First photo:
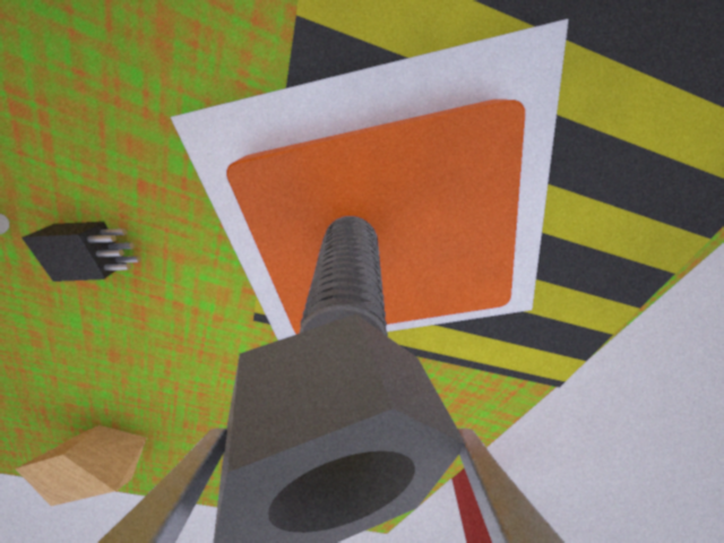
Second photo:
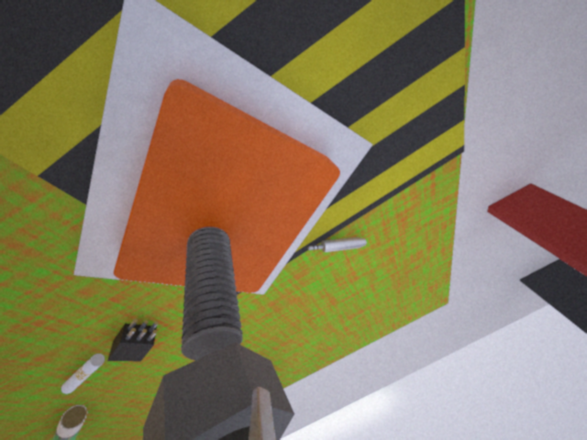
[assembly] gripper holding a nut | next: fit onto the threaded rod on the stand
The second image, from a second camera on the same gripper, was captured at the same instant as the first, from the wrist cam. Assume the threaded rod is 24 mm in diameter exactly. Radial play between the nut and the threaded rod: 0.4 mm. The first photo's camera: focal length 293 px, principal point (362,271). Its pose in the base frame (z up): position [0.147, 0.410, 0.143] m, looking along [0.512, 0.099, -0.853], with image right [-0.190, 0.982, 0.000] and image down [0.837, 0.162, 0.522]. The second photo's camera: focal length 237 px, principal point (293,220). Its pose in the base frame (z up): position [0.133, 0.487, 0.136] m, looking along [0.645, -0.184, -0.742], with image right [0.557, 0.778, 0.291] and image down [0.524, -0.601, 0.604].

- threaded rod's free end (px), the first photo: (342,342)
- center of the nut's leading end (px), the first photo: (325,391)
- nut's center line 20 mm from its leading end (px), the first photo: (345,492)
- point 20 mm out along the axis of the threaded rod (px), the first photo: (337,414)
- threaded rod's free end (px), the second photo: (213,346)
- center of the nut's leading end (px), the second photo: (213,389)
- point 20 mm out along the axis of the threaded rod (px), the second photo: (215,406)
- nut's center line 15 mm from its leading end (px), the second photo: (223,436)
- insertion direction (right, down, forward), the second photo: [-0.29, -0.60, 0.74]
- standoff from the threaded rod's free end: 13.7 mm
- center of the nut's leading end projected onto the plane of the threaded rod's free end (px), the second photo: (212,350)
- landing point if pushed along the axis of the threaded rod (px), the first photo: (331,345)
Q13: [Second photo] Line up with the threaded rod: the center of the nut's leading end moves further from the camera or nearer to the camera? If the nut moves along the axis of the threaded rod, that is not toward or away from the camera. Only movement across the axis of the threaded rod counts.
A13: nearer
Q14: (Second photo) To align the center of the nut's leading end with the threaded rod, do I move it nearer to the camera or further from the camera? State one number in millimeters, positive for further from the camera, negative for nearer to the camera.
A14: -3.3
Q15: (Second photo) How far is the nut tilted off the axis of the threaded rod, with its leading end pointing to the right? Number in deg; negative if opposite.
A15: -8.8
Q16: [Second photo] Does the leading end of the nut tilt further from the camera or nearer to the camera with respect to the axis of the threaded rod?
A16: further
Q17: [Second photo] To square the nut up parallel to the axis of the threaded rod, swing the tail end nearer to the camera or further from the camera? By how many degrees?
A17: further, 12.8°
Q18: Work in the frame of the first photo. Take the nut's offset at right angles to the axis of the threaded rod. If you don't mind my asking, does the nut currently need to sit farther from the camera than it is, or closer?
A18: closer
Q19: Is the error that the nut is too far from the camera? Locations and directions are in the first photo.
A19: Yes
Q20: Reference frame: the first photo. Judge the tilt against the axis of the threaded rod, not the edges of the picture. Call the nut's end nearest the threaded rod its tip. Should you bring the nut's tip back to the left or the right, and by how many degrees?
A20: The right, 15.4°
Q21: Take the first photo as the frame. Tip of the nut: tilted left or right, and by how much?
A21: Left by 15.4°
